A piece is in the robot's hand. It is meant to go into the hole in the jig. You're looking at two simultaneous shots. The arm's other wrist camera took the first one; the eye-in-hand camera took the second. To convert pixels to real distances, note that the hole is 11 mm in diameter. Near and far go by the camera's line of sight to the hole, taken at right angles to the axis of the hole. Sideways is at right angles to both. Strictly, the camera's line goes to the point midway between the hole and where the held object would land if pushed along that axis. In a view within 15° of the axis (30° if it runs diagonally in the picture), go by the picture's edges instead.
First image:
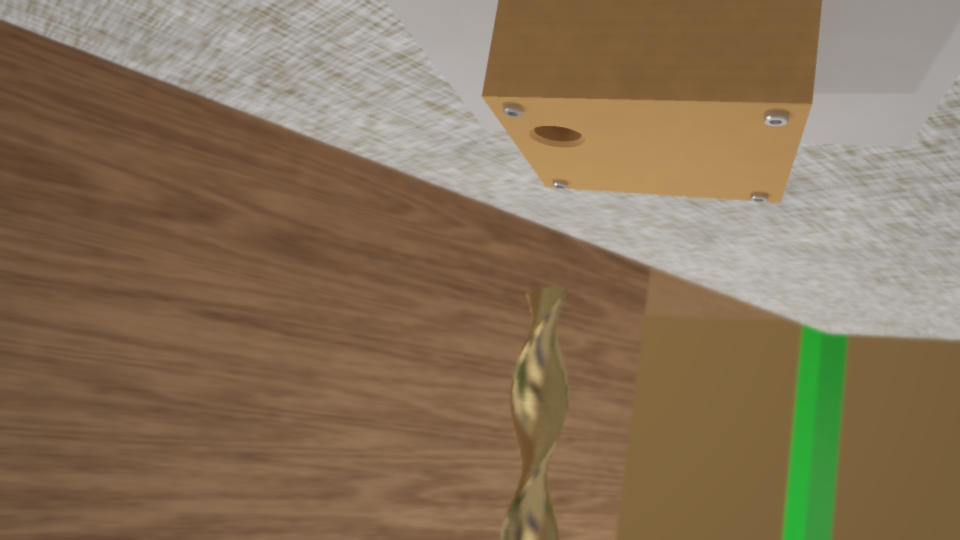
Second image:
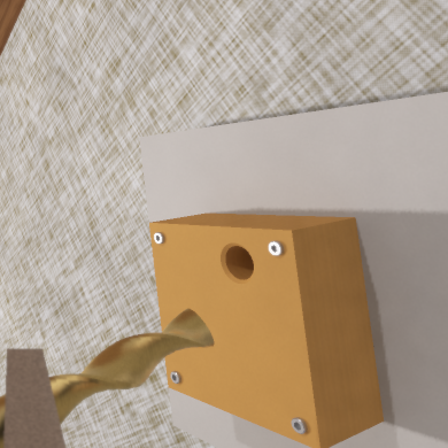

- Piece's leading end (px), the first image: (546, 292)
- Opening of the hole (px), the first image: (557, 137)
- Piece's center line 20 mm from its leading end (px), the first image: (539, 397)
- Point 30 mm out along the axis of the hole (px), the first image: (537, 263)
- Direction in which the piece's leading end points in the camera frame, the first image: [0.09, -0.96, 0.27]
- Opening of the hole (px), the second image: (236, 263)
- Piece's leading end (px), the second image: (199, 327)
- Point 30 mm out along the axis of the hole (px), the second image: (166, 279)
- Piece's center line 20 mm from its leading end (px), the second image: (146, 354)
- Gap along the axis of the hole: 39.2 mm
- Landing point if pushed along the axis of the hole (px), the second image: (298, 298)
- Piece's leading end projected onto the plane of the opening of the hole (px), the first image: (575, 99)

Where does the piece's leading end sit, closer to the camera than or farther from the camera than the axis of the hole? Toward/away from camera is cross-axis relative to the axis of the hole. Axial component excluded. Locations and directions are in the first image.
Closer

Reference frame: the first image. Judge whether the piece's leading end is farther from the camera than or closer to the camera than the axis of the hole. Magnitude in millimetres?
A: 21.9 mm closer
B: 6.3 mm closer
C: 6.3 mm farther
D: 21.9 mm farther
A

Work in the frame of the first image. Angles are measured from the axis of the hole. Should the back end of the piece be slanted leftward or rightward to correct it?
It should be slanted leftward.

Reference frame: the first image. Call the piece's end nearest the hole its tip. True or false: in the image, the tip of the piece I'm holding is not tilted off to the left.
False

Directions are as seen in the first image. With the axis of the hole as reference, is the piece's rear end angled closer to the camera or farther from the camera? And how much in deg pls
6 degrees closer

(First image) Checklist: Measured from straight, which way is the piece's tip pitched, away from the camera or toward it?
The tip is pitched 6° away from the camera.

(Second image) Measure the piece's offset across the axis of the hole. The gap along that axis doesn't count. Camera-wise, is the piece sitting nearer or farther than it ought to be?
nearer

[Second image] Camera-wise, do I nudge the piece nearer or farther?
farther
